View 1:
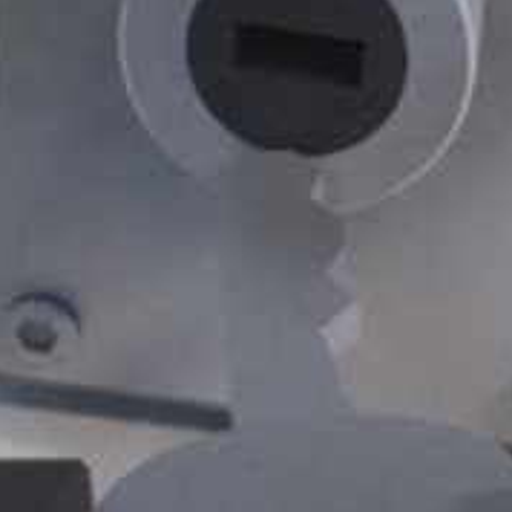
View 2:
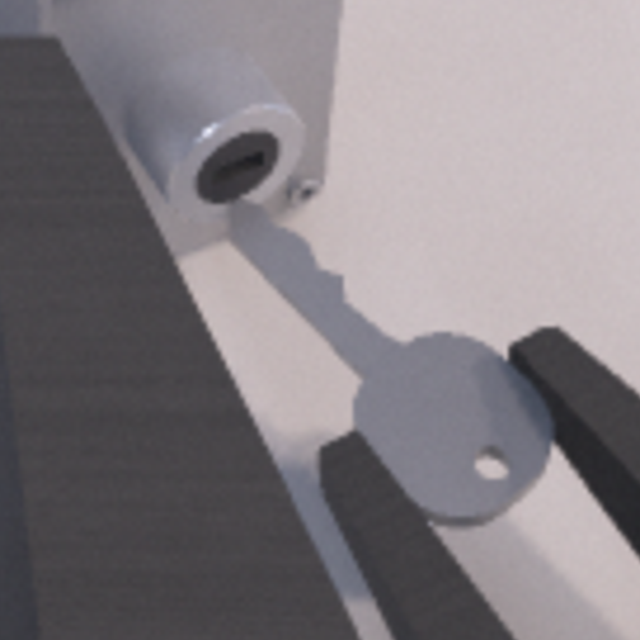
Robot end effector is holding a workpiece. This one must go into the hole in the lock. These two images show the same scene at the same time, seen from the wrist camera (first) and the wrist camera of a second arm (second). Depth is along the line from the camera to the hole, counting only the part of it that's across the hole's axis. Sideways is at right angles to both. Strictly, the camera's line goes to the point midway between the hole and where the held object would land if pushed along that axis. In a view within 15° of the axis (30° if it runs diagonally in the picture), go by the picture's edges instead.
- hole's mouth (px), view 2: (237, 167)
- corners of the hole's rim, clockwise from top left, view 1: (234, 20), (365, 41), (359, 89), (229, 69)
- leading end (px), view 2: (234, 206)
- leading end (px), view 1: (275, 169)
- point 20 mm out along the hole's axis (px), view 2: (319, 277)
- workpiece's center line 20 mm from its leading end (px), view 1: (296, 348)
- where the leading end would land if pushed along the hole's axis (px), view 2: (232, 204)

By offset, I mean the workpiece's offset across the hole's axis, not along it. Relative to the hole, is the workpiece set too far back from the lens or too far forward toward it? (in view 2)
Too far back from the lens, 6.4 mm.

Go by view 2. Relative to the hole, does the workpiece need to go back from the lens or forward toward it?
Forward toward the lens, 6.4 mm.
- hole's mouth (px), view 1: (297, 55)
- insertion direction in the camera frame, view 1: [-0.05, -0.45, 0.89]

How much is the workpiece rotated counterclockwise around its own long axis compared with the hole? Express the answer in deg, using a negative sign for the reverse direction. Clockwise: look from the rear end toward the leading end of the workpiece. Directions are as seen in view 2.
8.8

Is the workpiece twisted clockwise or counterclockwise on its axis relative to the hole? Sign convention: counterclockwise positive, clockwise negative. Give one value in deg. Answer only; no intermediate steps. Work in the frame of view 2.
8.8
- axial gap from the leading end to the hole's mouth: 0.0004 m
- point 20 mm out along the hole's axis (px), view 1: (252, 194)

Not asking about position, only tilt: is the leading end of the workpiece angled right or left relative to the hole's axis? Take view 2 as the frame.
left
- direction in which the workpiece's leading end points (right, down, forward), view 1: [-0.22, -0.52, 0.83]

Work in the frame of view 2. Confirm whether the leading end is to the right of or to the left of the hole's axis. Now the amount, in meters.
0.0035 m left

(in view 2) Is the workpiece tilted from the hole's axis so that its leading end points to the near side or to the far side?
near side

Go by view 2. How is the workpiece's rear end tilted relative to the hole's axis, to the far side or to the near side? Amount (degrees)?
7.5° to the far side
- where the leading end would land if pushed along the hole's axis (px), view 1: (275, 166)
